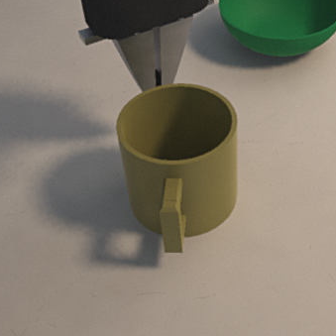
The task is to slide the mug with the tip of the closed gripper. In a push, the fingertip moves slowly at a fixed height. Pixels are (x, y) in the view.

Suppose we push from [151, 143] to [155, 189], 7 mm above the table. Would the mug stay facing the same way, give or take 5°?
No
